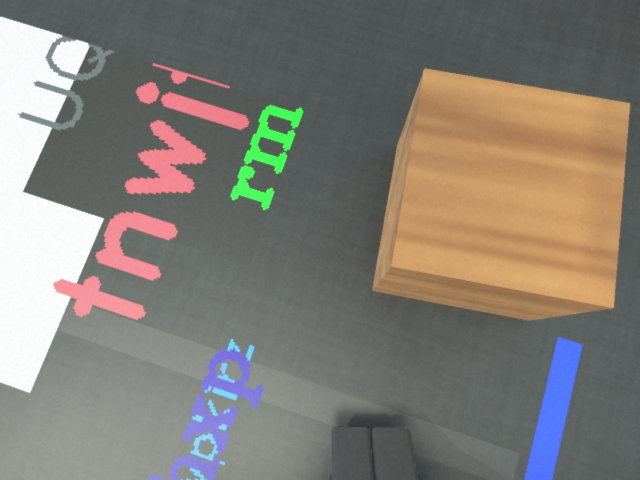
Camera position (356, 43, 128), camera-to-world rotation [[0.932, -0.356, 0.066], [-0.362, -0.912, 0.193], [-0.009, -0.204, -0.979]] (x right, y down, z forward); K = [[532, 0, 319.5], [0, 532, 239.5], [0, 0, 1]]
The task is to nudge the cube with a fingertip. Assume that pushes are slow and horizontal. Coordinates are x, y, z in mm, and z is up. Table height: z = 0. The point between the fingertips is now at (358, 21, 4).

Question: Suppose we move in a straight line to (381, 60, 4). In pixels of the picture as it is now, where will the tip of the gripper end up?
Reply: (397, 245)

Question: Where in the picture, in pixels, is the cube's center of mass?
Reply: (483, 210)

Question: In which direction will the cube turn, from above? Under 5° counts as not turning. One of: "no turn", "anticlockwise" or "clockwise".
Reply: clockwise

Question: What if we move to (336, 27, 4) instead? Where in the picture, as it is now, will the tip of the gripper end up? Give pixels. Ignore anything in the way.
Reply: (266, 453)
